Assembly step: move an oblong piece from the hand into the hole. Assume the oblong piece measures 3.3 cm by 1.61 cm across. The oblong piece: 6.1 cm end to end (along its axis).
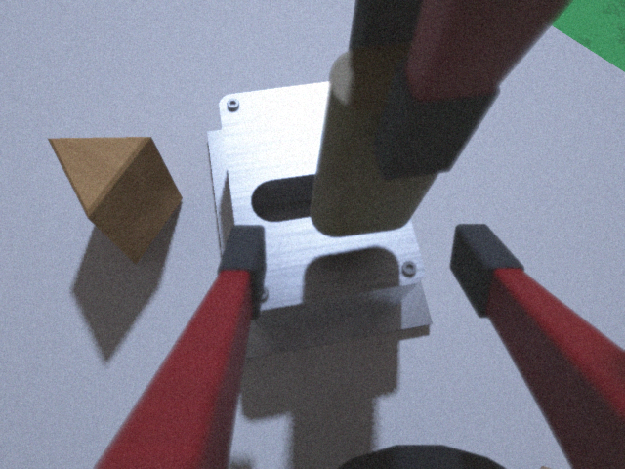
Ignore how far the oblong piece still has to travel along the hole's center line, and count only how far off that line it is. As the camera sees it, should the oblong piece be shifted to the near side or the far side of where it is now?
the far side

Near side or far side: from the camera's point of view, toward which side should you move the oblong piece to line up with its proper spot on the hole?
Far side

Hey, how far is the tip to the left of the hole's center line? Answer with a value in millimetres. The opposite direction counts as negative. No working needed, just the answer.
-21.9

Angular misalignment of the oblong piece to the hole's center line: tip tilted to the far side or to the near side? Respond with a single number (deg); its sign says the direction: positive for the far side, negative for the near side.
-1
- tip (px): (361, 210)
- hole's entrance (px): (297, 197)
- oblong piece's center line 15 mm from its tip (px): (370, 188)
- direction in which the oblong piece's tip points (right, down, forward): [-0.07, 0.38, 0.92]
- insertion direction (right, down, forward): [-0.04, 0.37, 0.93]
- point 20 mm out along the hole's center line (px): (298, 169)
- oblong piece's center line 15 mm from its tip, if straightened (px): (368, 189)
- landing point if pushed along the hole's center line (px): (354, 231)
